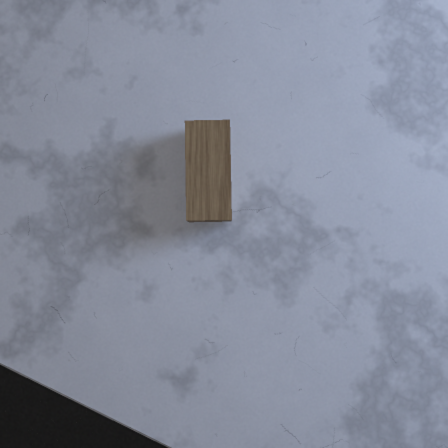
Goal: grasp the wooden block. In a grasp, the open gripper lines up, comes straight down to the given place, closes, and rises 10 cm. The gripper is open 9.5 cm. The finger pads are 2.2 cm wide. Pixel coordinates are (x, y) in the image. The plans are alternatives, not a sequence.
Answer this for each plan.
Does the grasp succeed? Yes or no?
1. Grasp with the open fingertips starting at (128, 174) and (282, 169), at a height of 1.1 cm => Yes
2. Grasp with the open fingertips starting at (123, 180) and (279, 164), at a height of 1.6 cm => Yes
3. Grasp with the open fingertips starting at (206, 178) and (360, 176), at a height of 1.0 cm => No
